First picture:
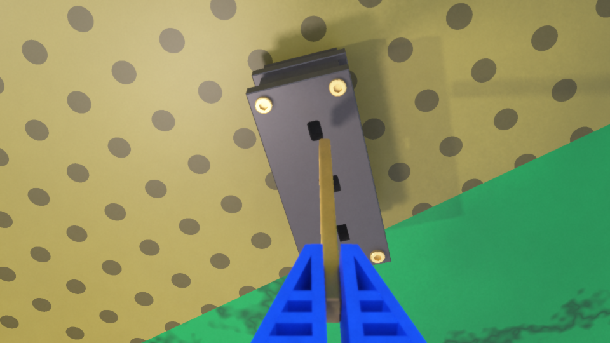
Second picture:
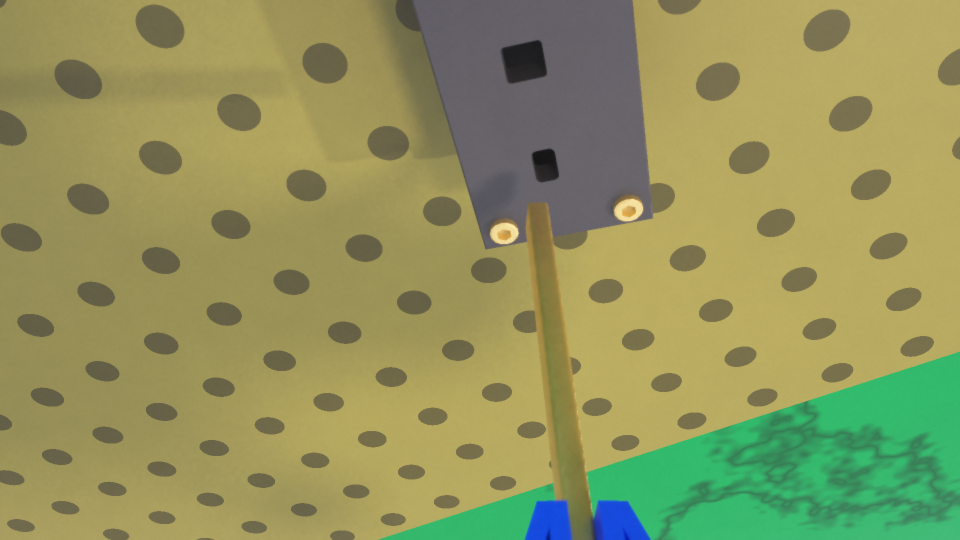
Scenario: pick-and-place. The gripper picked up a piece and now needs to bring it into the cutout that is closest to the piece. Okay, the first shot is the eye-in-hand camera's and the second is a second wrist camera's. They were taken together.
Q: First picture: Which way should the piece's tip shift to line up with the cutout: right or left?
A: Left

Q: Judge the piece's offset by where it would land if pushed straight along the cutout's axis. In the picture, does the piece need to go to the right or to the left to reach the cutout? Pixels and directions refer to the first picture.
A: It needs to go to the left.

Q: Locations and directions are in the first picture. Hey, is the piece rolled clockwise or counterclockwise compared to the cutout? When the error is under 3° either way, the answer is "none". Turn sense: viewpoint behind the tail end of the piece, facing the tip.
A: Clockwise

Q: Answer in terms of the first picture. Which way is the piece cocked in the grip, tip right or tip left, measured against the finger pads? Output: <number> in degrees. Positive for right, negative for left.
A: +1

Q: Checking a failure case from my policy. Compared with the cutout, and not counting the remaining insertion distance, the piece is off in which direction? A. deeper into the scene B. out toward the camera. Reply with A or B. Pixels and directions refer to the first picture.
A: B

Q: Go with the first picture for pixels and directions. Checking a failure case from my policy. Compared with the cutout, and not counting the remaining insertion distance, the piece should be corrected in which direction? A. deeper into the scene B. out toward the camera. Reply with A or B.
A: A

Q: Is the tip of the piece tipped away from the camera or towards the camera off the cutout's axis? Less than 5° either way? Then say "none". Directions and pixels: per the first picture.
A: none
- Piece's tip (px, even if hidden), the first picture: (324, 147)
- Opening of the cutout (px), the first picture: (315, 130)
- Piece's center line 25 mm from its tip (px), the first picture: (326, 183)
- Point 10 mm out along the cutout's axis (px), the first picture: (315, 142)
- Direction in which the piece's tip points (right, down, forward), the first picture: [0.01, -0.50, 0.87]
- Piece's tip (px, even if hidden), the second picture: (536, 215)
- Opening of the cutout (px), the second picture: (545, 165)
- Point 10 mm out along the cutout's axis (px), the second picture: (549, 194)
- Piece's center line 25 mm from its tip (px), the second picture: (547, 305)
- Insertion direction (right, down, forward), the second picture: [-0.03, -0.69, 0.72]
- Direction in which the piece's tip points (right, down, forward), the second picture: [-0.03, -0.69, 0.72]
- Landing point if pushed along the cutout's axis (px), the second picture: (530, 168)
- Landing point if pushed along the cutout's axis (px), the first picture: (323, 129)
